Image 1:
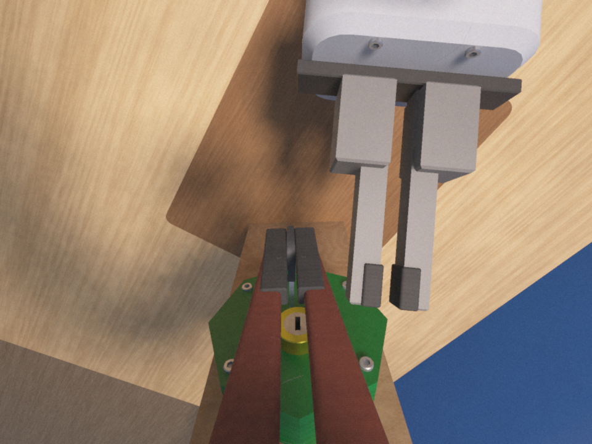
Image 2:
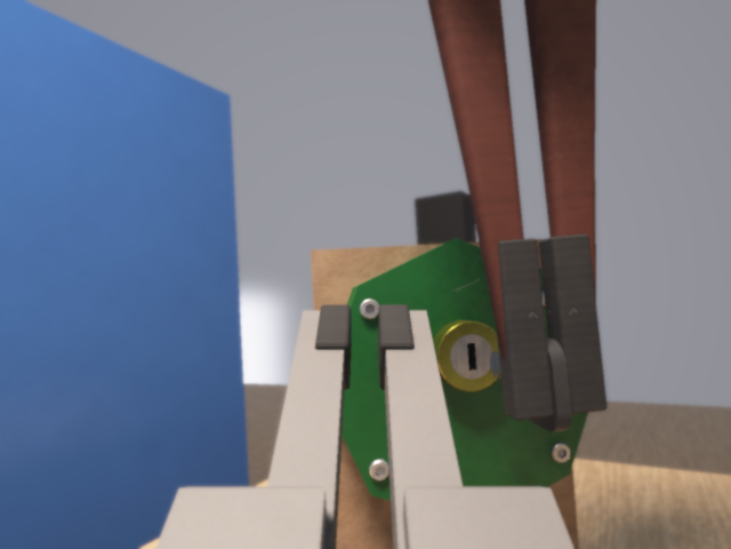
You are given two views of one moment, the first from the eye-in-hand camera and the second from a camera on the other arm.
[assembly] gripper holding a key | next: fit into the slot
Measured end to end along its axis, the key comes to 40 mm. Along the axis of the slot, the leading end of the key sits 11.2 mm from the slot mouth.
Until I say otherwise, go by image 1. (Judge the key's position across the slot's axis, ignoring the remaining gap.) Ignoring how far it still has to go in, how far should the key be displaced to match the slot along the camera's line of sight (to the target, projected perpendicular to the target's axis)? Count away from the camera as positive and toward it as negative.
-1.0 mm
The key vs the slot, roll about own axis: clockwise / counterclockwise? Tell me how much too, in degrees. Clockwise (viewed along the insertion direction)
Counterclockwise, 2°
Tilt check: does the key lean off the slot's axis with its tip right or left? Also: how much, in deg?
Left, 1°
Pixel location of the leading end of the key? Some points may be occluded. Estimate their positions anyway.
(291, 305)
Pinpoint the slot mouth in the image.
(297, 323)
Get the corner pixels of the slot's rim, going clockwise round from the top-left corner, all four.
(295, 316), (300, 316), (300, 330), (295, 330)
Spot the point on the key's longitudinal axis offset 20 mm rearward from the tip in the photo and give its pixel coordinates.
(291, 272)
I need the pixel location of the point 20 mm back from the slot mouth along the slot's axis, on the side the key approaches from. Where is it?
(296, 292)
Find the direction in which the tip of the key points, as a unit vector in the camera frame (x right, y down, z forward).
[0.01, 0.87, 0.49]
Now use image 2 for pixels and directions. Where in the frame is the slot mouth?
(472, 356)
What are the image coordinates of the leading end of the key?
(493, 363)
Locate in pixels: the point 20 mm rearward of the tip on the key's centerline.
(521, 374)
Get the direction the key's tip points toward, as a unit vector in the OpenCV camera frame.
[-0.08, 0.05, 1.00]
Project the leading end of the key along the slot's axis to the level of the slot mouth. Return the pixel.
(480, 359)
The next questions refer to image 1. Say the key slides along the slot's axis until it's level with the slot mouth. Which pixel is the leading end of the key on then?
(292, 321)
